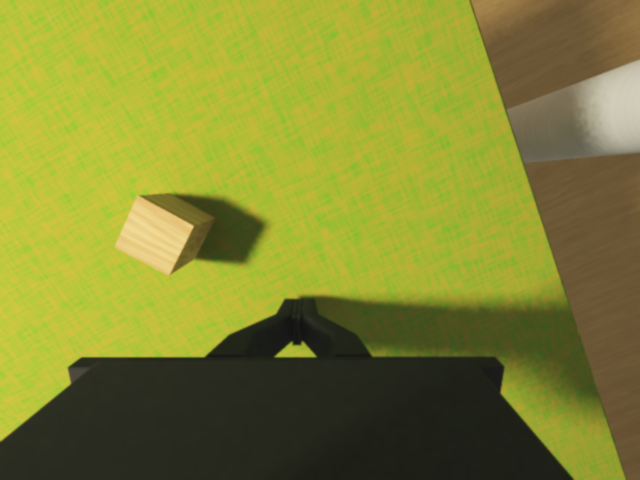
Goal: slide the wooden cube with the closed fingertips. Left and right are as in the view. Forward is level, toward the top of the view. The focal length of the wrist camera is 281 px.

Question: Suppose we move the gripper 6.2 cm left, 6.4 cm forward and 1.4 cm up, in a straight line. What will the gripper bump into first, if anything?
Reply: The wooden cube

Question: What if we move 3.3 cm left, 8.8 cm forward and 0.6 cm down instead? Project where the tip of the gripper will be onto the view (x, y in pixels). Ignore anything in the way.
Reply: (226, 129)
